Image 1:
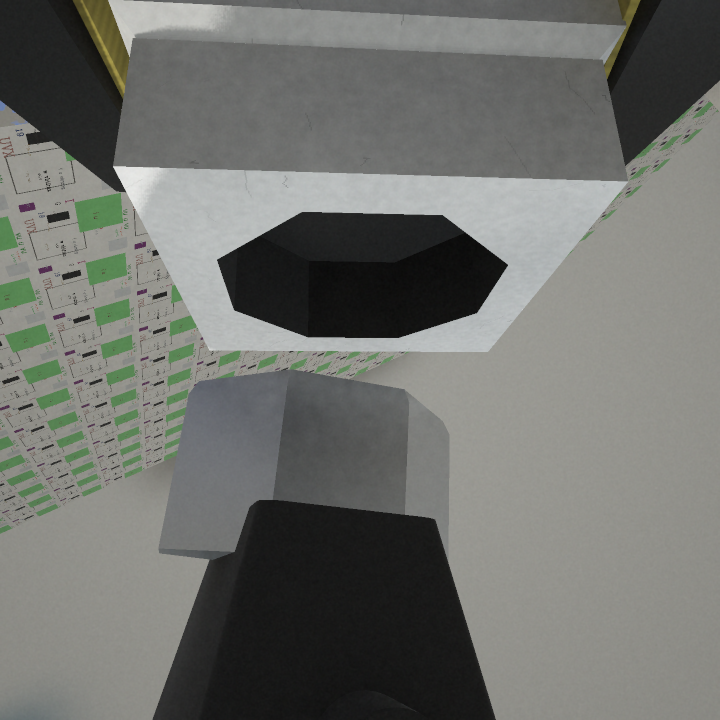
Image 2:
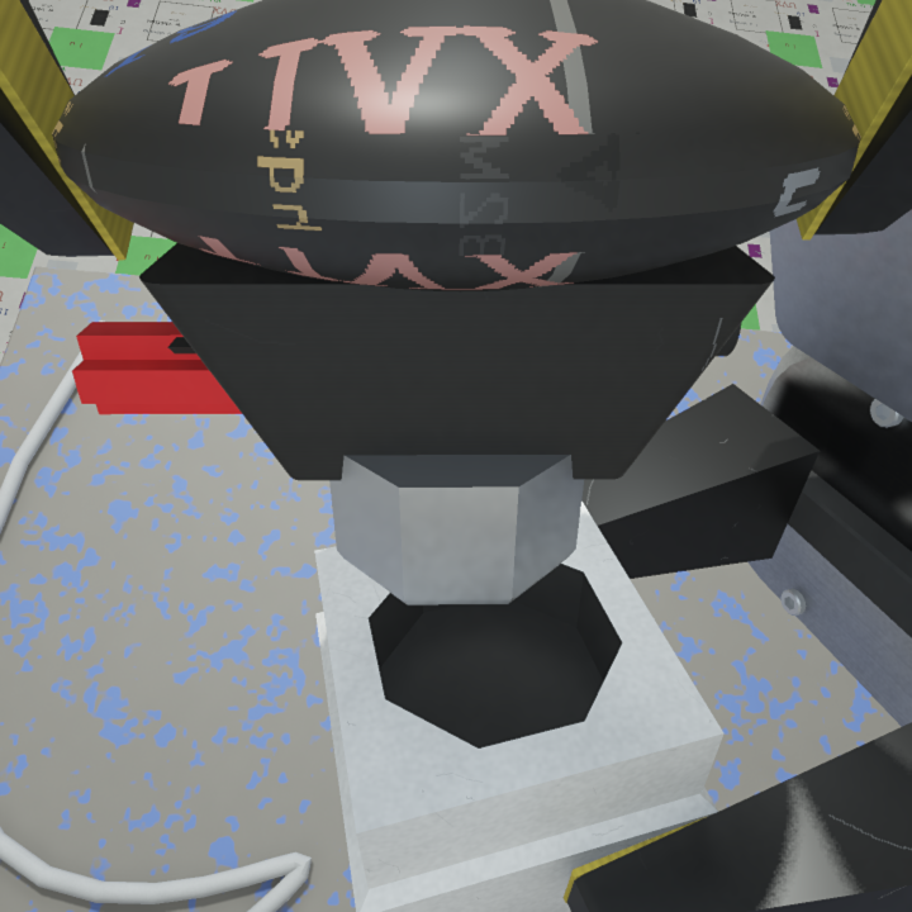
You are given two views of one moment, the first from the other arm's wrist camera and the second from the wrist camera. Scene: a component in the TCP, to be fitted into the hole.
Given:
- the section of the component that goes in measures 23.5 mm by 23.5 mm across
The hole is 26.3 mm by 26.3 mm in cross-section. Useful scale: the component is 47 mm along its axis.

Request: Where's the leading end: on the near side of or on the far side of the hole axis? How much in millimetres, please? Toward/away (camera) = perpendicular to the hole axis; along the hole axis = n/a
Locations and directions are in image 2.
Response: 3 mm to the far side

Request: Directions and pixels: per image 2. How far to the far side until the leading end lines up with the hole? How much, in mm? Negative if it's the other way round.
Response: -3

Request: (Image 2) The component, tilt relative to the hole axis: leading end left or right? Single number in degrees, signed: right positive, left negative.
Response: -1

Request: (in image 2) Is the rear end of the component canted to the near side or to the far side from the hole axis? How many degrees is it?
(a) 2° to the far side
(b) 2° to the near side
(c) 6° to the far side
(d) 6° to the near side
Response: c

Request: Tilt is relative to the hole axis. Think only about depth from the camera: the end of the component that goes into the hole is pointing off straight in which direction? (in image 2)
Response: Toward the camera
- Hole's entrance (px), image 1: (361, 289)
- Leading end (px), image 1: (315, 415)
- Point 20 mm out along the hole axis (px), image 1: (365, 497)
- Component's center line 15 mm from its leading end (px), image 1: (297, 583)
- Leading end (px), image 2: (456, 529)
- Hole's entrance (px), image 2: (492, 630)
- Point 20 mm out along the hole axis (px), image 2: (495, 493)
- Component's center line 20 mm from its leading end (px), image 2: (457, 353)
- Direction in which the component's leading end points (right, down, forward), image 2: [-0.01, 0.85, 0.52]
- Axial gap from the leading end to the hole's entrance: 12 mm
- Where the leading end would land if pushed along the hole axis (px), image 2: (457, 606)
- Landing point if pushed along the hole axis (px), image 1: (316, 301)

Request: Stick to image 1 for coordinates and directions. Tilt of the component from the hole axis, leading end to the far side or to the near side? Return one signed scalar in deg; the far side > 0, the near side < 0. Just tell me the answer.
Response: +3

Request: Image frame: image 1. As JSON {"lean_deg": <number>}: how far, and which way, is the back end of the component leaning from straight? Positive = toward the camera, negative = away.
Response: {"lean_deg": 3}
